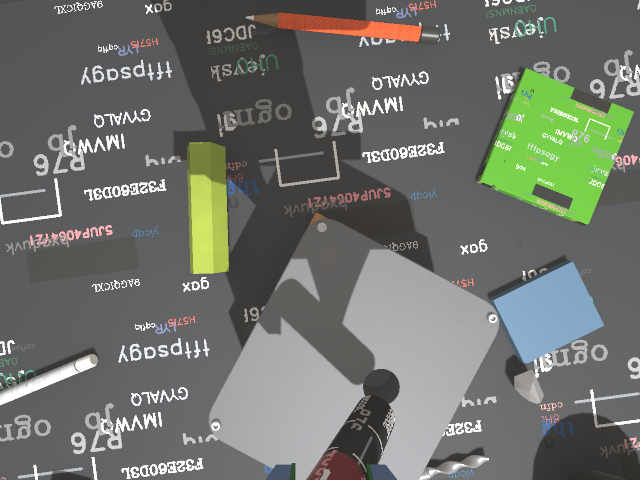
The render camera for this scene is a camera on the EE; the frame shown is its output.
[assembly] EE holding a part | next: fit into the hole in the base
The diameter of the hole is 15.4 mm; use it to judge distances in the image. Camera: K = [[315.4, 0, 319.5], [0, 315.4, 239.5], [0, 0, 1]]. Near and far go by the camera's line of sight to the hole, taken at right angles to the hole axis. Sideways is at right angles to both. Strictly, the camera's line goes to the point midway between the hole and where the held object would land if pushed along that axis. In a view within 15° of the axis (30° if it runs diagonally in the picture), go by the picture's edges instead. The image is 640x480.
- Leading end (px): (375,414)
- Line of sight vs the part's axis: 33 degrees
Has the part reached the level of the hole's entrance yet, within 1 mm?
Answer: No
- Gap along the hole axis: 16.5 mm
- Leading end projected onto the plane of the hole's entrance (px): (368,392)
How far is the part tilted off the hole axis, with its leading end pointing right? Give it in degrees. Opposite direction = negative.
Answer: 24
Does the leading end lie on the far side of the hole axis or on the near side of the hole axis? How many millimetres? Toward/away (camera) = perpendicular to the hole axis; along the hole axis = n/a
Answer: 0.3 mm to the far side
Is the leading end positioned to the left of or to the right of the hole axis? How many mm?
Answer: 5.8 mm left
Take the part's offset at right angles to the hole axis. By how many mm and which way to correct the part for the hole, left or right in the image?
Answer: 5.8 mm right
